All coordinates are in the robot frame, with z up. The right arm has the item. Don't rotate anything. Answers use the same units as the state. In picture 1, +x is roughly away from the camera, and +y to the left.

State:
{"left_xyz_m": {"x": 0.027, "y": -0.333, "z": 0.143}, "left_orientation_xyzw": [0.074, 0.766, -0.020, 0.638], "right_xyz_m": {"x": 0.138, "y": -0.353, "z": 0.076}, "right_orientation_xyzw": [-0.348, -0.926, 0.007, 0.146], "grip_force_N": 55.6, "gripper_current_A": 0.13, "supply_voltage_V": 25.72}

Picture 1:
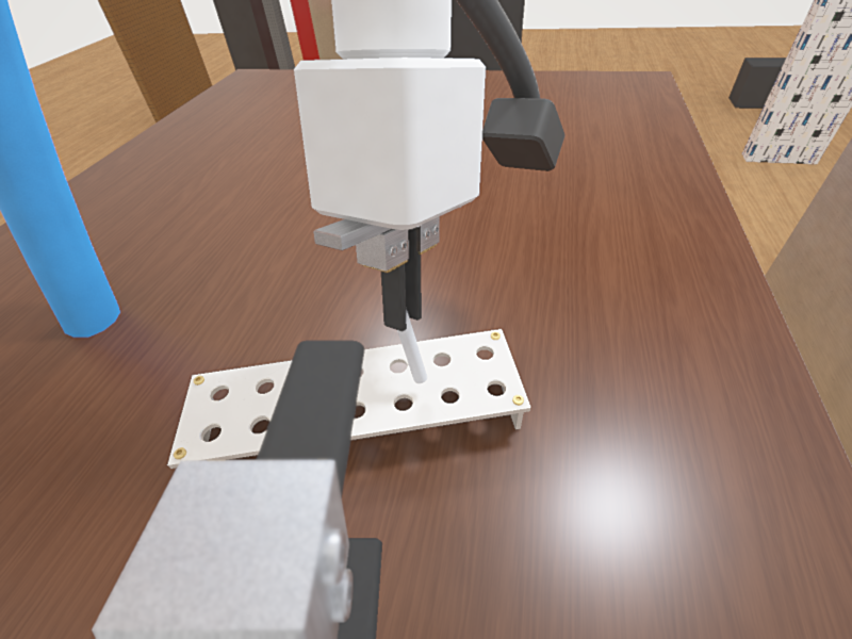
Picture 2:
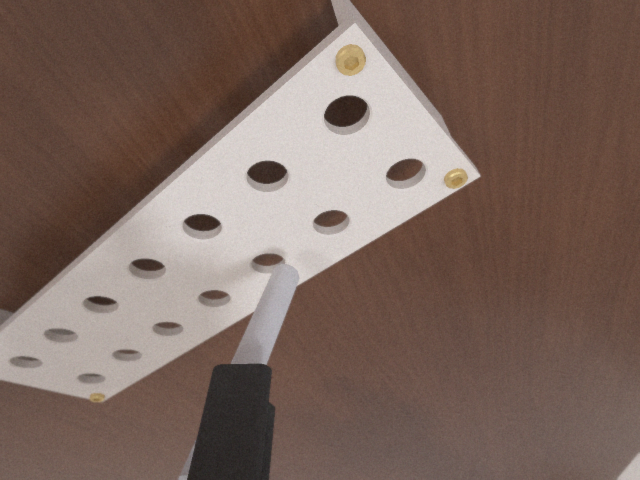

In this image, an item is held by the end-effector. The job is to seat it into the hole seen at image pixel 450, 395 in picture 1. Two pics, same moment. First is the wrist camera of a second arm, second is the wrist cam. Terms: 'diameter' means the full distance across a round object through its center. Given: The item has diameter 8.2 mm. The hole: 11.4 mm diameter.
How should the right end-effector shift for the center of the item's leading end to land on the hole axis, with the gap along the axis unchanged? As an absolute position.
{"x": 0.133, "y": -0.369, "z": 0.076}
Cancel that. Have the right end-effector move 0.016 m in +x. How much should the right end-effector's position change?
{"x": 0.016, "y": 0.000, "z": 0.000}
